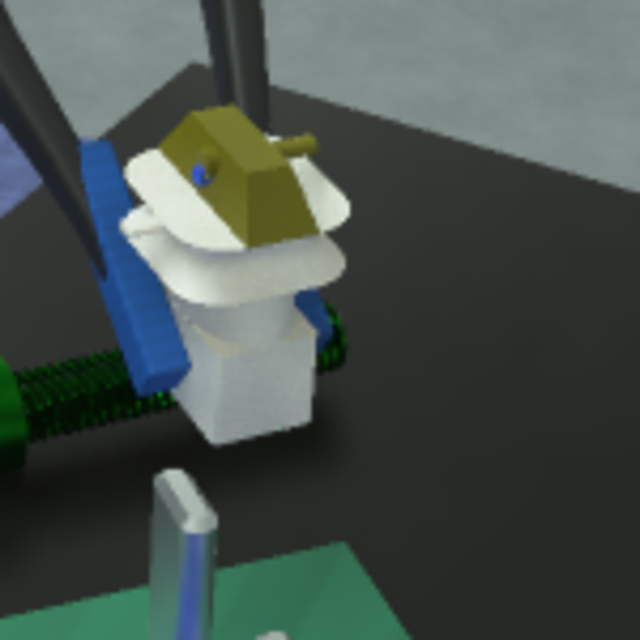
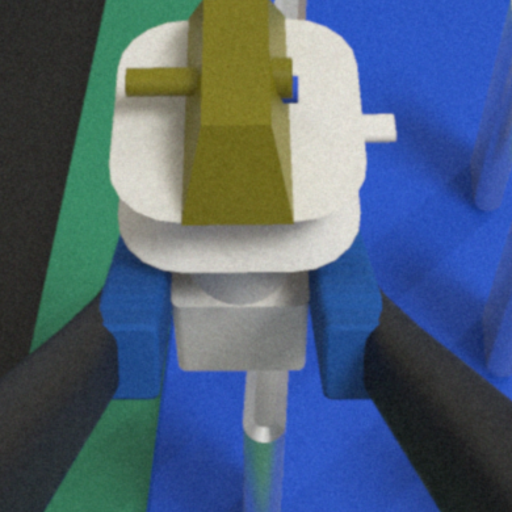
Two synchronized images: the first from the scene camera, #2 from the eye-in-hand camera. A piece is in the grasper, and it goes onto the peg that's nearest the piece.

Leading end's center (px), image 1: (224, 387)
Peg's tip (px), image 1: (186, 493)
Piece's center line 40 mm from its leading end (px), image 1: (238, 178)
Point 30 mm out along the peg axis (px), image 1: (193, 345)
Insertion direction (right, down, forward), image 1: [-0.10, 0.88, 0.47]
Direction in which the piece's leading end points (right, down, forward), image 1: [-0.11, 0.88, 0.47]
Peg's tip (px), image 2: (266, 385)
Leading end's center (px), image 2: (241, 284)
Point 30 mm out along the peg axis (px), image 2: (269, 284)
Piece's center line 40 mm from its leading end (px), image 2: (236, 101)
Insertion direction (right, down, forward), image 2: [0.03, 0.63, 0.78]
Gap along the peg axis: 23 mm
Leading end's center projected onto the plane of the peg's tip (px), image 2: (241, 361)
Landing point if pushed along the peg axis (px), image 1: (218, 502)

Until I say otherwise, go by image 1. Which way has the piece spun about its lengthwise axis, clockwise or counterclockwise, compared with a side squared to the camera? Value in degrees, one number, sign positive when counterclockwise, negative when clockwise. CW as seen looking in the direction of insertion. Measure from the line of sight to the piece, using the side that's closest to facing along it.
27

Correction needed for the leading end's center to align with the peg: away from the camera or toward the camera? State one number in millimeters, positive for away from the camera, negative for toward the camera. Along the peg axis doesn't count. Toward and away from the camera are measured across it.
2

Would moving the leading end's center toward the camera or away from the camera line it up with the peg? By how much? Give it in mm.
Away, 2 mm

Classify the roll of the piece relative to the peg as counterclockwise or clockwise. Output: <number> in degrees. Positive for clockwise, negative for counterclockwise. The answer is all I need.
-4

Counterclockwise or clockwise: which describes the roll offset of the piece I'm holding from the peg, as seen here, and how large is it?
Counterclockwise, 4°.
